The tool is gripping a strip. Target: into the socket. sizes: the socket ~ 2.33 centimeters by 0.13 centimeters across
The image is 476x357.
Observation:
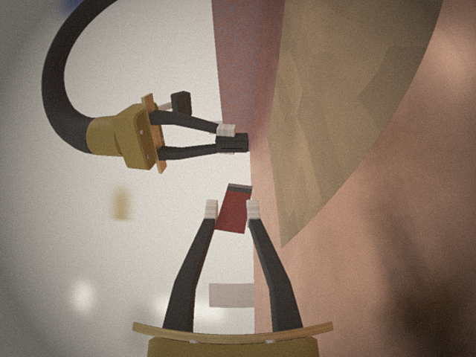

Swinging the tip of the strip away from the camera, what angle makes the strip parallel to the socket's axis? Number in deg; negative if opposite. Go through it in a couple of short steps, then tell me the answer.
Tip at [240, 184]
50 mm back along its center line: [229, 228]
If it were straight, that would be at [242, 229]
The difference has a component of 0.4 px towards the camera
At about 0.74 px/mm, that's 0.4 / 0.74 = 0.5 mm
Its back end leans asin(0.5 / 50) = 1° that way, so its tip points away from the camera
=> -1
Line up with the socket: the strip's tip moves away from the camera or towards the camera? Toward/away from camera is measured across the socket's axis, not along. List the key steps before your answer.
Tip at [240, 184], socket at [231, 148]
Gap along the axis ≈ 41.8 mm
Pushed straight in, it lands at [239, 159]
Its miss has a component of 10.9 px away from the camera
Scale that way ≈ 0.77 px/mm
Offset = 10.9 / 0.77 = 14.2 mm
=> towards
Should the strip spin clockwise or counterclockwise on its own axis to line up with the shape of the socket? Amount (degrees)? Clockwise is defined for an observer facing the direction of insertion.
clockwise, 1 degree
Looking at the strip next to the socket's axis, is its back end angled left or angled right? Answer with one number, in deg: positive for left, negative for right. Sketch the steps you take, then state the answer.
Tip at [240, 184]
50 mm back along its center line: [229, 228]
If it were straight, that would be at [242, 229]
The difference has a component of 12.8 px left
At about 1.34 px/mm, that's 12.8 / 1.34 = 9.6 mm
Its back end leans asin(9.6 / 50) = 11° that way, so its tip points right
=> 11
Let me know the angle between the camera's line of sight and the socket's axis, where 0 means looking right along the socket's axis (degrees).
31 degrees
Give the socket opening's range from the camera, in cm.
19.8 cm
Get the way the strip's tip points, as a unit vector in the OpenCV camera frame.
[0.17, -0.63, 0.76]
